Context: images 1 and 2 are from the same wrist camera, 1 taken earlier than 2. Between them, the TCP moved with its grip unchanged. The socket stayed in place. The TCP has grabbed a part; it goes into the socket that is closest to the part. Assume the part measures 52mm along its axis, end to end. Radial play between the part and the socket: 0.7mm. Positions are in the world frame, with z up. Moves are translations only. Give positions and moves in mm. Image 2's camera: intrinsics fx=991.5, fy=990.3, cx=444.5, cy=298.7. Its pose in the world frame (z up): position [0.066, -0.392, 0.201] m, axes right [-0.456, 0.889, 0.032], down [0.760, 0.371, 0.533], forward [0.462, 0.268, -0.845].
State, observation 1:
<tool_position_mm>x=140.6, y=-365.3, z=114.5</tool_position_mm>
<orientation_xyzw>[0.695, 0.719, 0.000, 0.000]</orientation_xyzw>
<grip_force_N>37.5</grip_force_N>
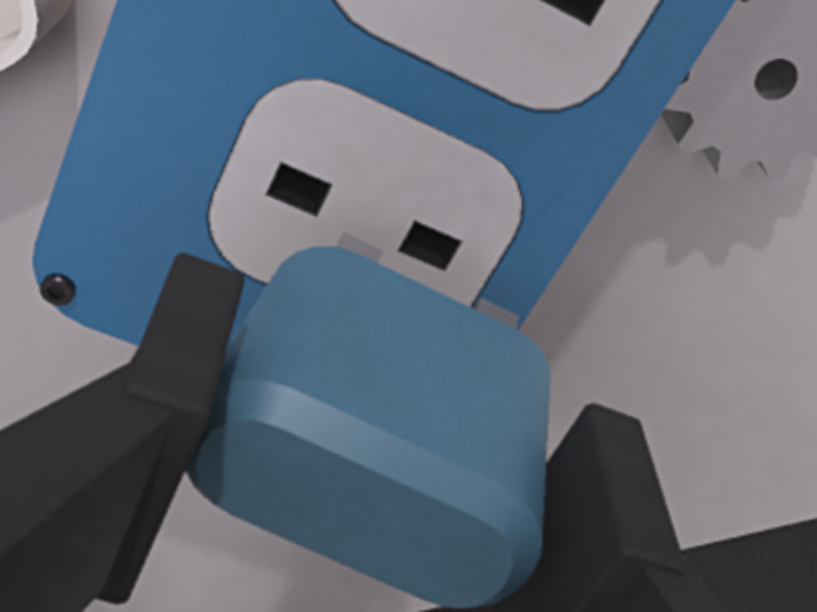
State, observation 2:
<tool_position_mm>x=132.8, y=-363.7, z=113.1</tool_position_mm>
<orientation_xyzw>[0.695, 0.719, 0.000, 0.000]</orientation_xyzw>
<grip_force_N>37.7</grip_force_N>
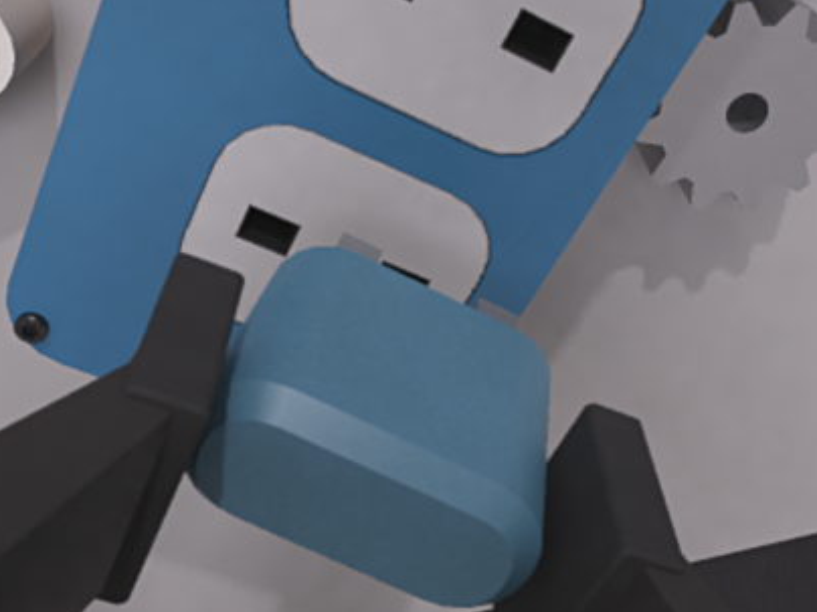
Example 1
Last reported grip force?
37.7 N
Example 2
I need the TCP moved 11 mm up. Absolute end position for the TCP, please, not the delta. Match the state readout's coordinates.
x=132.8, y=-363.7, z=124.1
